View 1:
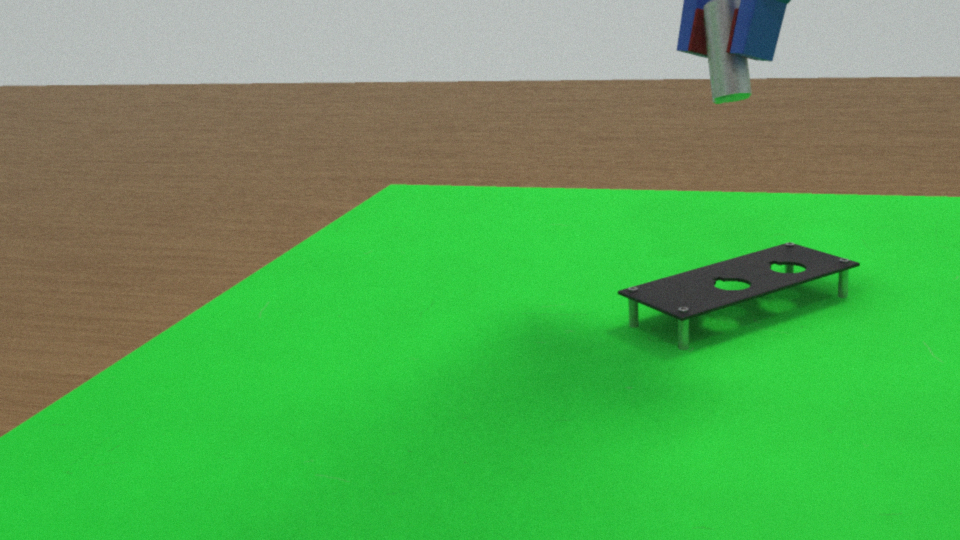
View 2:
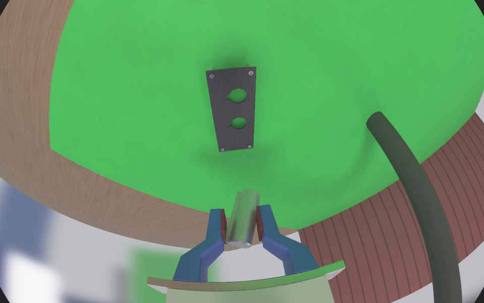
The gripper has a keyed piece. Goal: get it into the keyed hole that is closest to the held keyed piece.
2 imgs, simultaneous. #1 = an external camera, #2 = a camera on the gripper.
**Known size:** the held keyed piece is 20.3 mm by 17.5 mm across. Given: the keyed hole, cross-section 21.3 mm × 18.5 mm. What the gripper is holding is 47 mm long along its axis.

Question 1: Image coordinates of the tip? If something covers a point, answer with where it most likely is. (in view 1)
(733, 99)

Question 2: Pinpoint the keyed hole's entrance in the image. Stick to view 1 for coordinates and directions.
(732, 283)

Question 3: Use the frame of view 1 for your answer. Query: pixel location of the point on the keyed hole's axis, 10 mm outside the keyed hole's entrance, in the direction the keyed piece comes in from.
(732, 264)

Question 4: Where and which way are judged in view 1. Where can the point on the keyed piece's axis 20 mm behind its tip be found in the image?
(728, 57)

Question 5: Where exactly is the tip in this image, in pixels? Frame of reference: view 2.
(250, 194)

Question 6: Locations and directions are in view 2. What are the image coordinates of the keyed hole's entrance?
(239, 123)

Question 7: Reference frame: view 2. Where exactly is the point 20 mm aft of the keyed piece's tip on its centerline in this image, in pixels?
(246, 214)

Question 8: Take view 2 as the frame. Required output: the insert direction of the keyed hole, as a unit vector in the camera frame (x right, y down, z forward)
[-0.13, -0.76, 0.63]

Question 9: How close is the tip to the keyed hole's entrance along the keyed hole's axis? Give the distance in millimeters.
92.2 mm

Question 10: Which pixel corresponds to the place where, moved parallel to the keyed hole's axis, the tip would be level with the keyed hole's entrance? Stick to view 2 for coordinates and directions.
(238, 123)

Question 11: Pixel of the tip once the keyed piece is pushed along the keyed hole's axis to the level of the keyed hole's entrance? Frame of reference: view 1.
(731, 283)

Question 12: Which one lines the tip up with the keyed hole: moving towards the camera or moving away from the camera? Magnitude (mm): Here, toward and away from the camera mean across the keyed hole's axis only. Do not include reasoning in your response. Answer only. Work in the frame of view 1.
1.0 mm towards

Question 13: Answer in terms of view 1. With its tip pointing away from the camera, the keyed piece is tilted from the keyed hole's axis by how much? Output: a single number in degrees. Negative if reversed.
-20

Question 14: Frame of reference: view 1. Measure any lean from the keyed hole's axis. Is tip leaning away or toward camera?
toward

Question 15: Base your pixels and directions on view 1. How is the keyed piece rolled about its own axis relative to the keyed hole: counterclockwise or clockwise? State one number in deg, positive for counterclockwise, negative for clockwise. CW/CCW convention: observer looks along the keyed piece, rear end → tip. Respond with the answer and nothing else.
0

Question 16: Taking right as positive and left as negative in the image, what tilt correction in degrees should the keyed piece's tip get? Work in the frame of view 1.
-7°

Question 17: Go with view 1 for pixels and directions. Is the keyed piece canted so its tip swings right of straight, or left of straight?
Right
